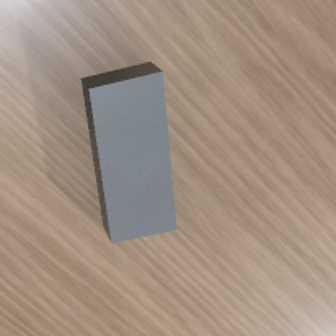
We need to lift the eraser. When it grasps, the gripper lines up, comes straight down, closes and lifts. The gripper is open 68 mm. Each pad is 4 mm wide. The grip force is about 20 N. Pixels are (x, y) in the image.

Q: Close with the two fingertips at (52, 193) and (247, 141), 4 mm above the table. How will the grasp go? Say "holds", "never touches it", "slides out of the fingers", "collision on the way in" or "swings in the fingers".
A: holds
